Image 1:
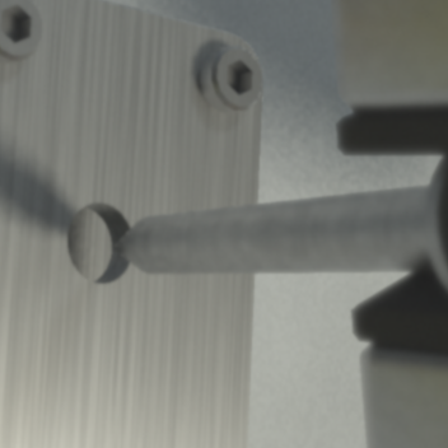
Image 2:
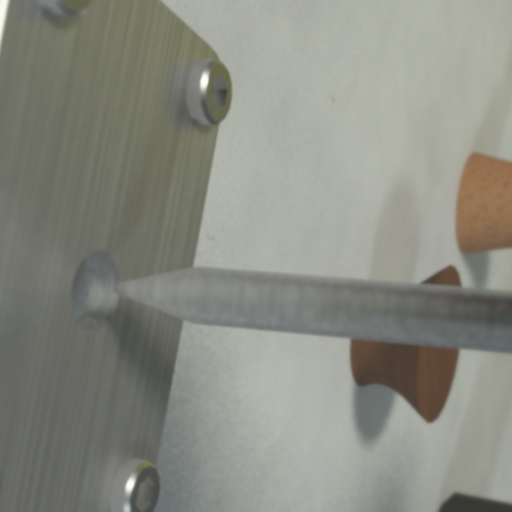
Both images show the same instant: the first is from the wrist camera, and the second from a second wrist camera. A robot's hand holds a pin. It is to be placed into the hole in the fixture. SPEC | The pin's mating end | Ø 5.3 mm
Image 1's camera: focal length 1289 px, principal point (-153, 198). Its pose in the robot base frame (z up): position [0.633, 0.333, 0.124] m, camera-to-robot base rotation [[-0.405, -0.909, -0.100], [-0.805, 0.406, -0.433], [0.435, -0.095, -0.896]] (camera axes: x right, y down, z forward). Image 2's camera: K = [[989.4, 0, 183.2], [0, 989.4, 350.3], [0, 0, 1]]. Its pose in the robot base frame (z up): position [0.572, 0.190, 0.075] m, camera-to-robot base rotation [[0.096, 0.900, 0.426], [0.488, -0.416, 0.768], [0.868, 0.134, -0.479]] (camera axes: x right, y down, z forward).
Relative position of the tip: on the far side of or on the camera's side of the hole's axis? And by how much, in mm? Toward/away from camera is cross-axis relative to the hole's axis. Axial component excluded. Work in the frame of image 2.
Camera's side, 0.3 mm

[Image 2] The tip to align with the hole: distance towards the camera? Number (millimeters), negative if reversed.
-0.3

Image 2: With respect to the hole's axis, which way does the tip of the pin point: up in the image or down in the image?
Down

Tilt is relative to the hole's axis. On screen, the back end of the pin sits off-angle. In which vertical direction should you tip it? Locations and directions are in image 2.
Down

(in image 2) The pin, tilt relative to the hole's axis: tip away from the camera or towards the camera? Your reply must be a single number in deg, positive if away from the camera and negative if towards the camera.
-13

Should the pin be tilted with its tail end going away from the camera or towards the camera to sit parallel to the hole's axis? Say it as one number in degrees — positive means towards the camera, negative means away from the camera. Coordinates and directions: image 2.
+13
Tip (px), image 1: (117, 247)
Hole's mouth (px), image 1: (100, 243)
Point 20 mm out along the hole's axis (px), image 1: (247, 227)
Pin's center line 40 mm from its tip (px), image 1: (372, 231)
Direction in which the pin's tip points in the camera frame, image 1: [-0.21, 0.06, 0.97]
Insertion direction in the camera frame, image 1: [-0.43, 0.09, 0.90]
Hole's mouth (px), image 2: (96, 291)
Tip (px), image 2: (115, 288)
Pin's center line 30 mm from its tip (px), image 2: (444, 316)
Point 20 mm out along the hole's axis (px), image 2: (289, 316)
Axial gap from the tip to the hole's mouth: 2.3 mm
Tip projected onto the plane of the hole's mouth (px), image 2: (95, 285)
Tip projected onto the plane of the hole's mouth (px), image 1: (103, 248)

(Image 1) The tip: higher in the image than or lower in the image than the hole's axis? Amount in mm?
Lower, 0.6 mm

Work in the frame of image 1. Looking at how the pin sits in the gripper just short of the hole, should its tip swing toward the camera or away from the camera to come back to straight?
Its tip should swing 14° toward the camera.
